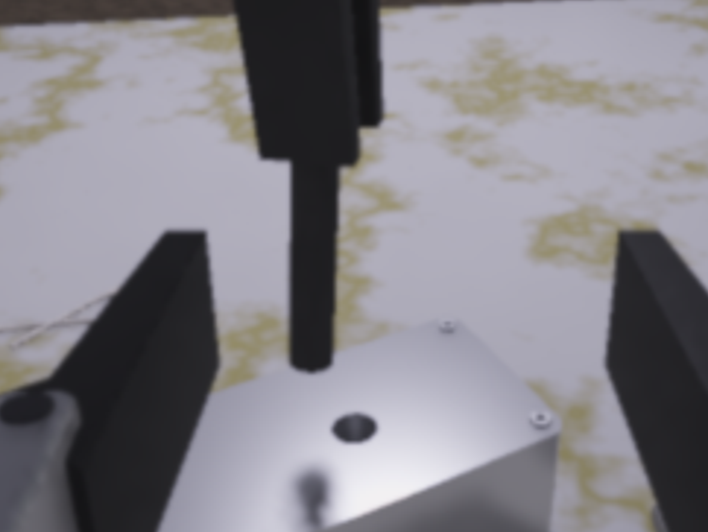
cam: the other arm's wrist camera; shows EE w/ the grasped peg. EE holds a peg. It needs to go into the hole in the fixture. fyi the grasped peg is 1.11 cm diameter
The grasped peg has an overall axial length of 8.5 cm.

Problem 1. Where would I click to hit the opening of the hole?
(354, 428)
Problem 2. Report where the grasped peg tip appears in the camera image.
(311, 360)
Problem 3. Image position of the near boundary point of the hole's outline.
(356, 444)
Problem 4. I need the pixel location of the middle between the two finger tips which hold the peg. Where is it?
(324, 138)
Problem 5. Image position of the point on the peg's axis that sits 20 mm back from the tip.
(312, 288)
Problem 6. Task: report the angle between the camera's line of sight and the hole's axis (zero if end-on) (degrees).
48
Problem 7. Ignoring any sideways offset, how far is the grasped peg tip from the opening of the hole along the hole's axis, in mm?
24.6 mm
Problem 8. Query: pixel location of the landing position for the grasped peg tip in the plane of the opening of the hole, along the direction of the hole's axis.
(318, 435)
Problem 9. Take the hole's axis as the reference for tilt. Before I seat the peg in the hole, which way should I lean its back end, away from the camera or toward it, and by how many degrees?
Toward the camera, by 5 degrees.
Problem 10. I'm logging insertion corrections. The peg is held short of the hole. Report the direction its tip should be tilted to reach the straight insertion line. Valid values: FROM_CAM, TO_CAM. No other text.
FROM_CAM
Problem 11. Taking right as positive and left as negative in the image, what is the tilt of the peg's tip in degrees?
-5°
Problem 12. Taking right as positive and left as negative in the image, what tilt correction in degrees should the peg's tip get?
5°
